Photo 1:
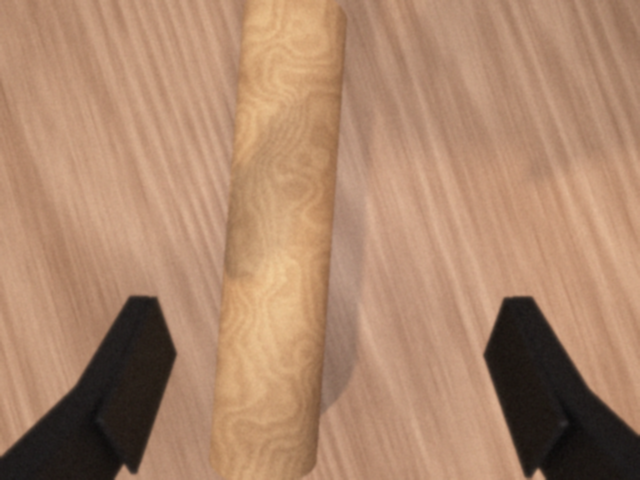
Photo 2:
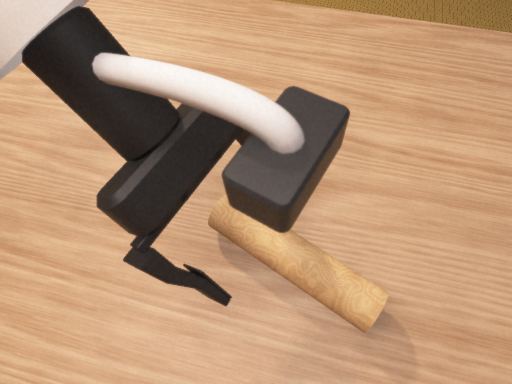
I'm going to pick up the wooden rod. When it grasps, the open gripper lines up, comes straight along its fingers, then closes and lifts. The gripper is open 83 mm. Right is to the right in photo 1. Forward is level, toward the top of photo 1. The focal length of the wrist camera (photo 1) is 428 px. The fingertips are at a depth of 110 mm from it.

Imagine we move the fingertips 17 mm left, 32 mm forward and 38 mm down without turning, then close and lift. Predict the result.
It's held firmly, and lifts cleanly.
